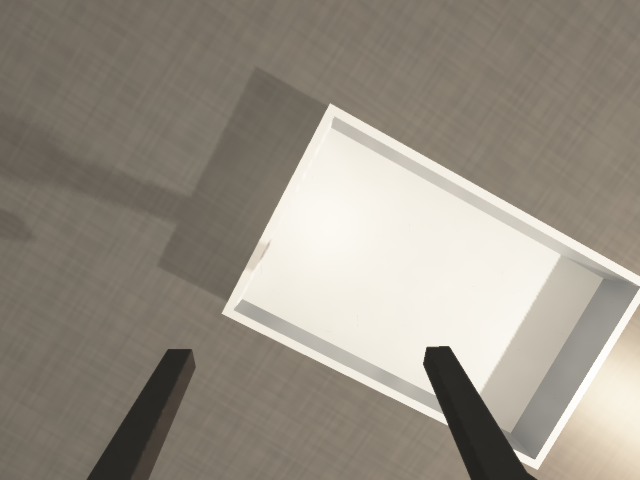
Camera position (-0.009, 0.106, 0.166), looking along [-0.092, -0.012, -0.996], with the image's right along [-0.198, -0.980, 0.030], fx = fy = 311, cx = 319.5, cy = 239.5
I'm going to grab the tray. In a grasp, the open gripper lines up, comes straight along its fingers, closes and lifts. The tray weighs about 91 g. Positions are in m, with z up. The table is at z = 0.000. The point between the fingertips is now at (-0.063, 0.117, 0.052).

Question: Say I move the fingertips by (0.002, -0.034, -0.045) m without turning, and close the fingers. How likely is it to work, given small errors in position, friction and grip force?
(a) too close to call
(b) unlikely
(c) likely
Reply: b

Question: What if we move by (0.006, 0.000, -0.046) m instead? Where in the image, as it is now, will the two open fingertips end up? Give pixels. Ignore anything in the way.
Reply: (224, 306) and (390, 305)
